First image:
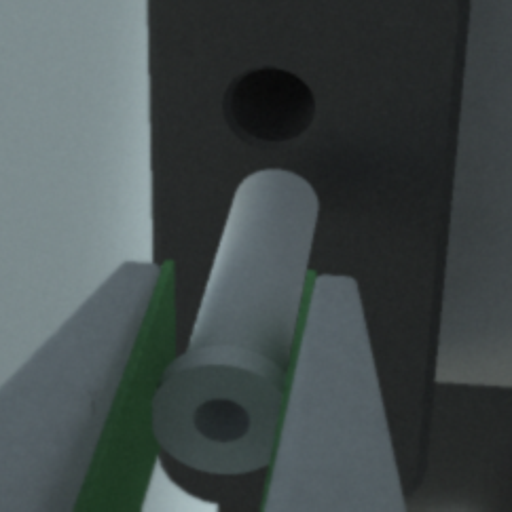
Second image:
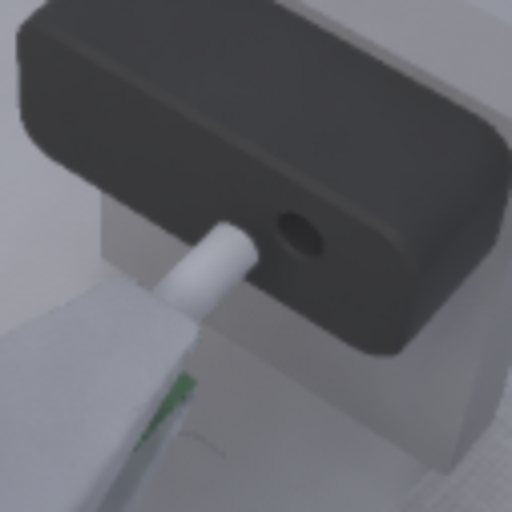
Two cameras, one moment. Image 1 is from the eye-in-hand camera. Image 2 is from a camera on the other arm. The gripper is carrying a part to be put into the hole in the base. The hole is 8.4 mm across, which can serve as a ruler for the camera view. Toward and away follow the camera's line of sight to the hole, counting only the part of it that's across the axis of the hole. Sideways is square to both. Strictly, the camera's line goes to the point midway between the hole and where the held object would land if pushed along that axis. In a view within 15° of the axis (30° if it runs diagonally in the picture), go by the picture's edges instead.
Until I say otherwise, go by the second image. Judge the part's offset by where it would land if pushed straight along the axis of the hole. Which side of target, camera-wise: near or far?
Far.
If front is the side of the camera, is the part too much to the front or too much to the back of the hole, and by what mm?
Too much to the back, 4 mm.
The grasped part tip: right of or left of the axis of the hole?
left
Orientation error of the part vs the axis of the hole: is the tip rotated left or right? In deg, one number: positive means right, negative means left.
0
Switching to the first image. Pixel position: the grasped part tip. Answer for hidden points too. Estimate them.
(276,204)
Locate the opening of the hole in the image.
(272,109)
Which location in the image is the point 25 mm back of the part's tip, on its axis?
(228,394)
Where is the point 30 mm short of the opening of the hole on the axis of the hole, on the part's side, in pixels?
(212,313)
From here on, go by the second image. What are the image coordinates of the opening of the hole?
(298,237)
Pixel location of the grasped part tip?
(235,245)
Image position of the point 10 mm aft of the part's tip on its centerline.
(194,287)
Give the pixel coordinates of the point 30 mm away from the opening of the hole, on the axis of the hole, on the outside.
(174,366)
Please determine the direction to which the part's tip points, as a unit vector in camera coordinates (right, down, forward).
[0.62, -0.65, 0.44]
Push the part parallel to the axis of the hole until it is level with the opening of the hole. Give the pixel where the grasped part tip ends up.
(259,220)
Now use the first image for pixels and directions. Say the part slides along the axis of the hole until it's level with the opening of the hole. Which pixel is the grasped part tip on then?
(285,169)
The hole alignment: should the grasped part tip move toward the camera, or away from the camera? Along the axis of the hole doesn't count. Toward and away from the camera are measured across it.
toward
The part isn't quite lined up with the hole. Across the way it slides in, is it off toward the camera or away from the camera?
away
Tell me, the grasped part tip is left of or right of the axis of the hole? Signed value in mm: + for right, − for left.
3
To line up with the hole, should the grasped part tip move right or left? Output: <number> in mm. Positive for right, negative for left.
-3
